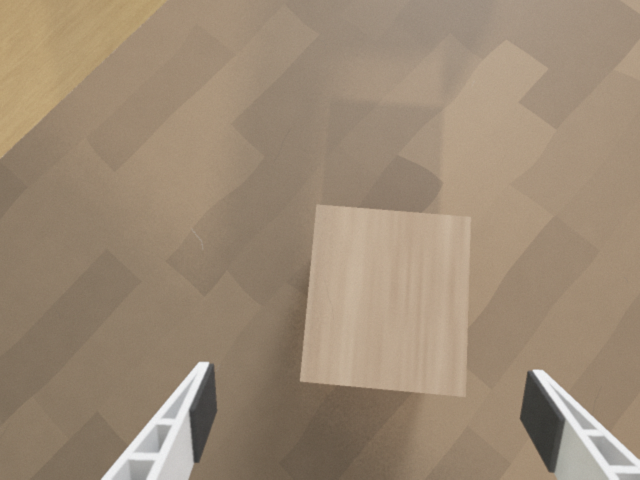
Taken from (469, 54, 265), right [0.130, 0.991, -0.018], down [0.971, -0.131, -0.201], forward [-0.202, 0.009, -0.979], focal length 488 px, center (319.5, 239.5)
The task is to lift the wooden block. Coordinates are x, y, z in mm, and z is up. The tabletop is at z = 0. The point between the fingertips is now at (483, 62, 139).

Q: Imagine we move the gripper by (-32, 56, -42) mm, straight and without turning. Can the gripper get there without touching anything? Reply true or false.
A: true

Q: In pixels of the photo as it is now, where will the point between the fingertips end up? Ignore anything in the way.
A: (505, 260)

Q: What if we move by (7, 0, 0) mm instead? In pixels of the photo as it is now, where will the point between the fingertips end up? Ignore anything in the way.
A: (373, 422)

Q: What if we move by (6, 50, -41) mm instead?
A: (512, 377)
